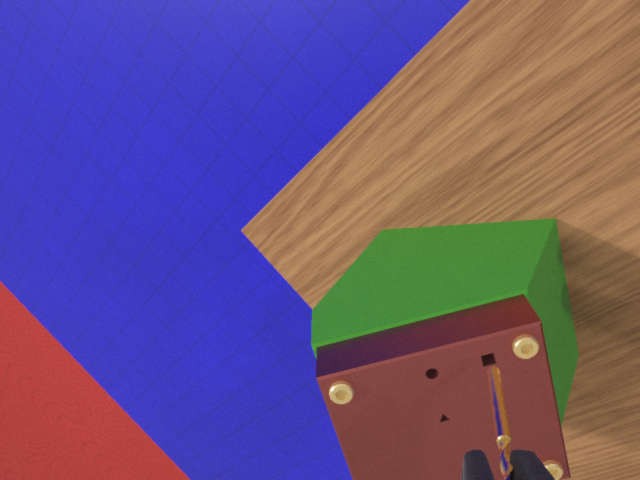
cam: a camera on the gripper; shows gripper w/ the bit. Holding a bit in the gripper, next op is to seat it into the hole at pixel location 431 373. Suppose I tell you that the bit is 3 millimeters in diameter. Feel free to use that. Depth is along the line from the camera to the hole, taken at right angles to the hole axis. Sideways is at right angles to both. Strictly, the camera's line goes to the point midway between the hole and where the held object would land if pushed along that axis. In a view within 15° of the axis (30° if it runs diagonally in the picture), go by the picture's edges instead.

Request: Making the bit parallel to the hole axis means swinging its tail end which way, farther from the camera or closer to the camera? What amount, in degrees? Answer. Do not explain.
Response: 5° farther
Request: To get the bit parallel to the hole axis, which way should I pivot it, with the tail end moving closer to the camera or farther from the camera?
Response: Farther
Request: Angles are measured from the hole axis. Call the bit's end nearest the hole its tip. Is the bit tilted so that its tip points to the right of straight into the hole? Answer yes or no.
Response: yes
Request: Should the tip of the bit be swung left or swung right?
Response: It should be swung left.
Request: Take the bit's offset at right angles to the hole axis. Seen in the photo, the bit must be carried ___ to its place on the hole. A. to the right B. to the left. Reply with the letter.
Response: B
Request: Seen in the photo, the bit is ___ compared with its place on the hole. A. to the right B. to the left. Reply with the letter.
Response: A
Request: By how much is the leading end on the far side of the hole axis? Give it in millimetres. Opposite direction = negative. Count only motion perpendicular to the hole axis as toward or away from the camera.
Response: -4.2
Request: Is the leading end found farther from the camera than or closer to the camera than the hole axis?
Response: Closer
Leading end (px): [493, 371]
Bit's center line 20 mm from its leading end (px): [501, 422]
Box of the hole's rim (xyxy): [425, 368, 438, 379]
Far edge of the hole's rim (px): [433, 378]
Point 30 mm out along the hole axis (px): [454, 450]
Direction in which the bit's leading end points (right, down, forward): [0.17, -0.36, 0.92]
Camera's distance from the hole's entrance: 17.4 cm
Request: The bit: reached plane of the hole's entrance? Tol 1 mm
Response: No
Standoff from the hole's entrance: 12.5 mm
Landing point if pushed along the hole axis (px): [481, 343]
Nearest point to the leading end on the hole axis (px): [440, 402]
